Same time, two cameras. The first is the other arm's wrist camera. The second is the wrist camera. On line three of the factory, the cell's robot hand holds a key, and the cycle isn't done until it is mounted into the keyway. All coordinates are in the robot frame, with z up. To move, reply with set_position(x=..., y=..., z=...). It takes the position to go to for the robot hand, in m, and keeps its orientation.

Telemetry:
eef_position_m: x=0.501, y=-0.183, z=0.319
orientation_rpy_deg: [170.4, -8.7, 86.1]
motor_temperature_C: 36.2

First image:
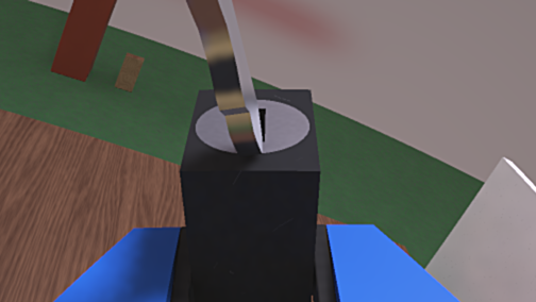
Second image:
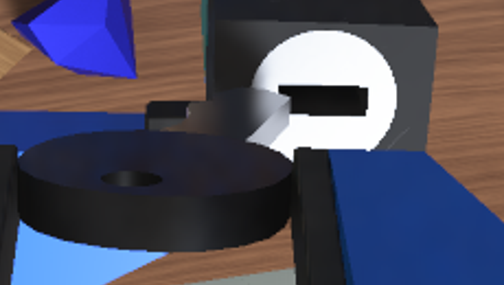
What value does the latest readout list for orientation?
[170.4, -8.7, 86.1]
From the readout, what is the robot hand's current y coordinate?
-0.183 m
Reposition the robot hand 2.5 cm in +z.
set_position(x=0.501, y=-0.183, z=0.344)
